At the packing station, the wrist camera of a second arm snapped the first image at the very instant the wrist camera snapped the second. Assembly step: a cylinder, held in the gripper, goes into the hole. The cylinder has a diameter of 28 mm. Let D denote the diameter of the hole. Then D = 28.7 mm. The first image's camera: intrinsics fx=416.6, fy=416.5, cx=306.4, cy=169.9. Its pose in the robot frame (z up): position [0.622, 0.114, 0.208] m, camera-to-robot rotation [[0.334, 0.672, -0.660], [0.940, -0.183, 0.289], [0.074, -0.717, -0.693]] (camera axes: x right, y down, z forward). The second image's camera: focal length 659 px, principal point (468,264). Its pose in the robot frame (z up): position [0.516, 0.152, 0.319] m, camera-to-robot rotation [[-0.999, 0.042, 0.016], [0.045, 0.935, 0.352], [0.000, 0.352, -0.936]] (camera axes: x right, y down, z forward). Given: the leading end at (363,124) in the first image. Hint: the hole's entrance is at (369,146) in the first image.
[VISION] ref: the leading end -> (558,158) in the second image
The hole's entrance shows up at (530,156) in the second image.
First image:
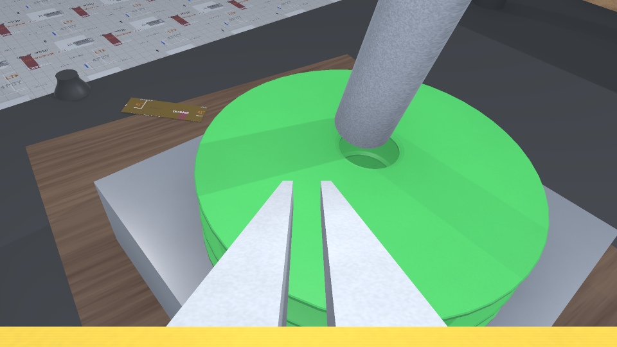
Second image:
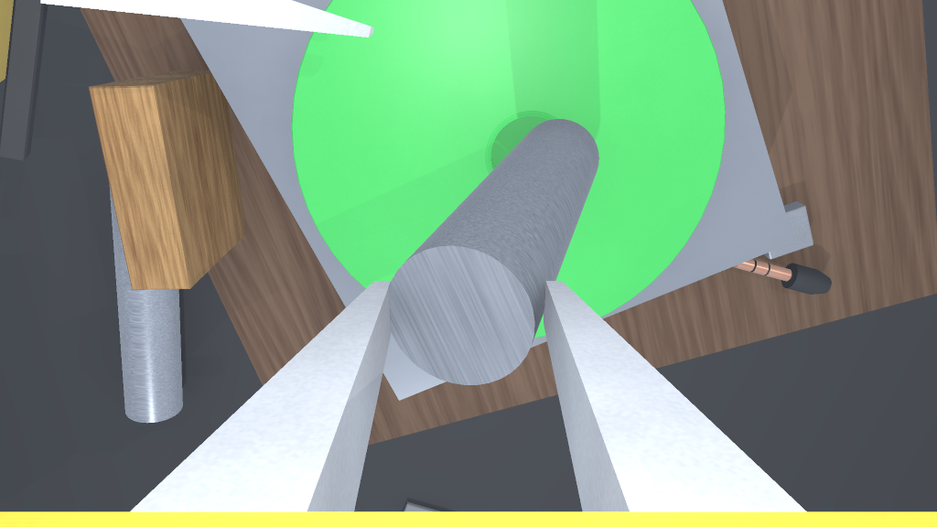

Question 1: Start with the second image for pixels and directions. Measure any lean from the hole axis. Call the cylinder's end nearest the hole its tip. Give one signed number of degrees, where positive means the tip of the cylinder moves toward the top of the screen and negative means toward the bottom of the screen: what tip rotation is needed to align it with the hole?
-2

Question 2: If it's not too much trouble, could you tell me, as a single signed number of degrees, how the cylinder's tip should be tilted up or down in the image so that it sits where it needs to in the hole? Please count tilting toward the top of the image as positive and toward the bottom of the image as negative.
-2°

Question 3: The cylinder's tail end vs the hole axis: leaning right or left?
left
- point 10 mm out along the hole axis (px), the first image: (373,129)
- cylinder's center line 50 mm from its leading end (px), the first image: (402,43)
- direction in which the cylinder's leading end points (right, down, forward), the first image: [-0.18, 0.52, 0.84]
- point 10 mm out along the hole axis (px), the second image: (533,162)
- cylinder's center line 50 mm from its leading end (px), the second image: (533,198)
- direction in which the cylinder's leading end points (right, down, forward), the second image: [0.27, -0.37, 0.89]
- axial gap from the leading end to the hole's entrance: 5.8 mm
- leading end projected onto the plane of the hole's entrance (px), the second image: (556,155)
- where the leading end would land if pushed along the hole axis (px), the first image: (361,133)

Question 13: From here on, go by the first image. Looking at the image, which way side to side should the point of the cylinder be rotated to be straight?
Right

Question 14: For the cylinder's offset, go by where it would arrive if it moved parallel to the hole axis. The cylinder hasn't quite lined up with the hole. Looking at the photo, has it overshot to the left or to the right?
It has overshot to the left.

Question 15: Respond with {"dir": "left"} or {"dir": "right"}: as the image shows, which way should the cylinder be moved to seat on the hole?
{"dir": "right"}
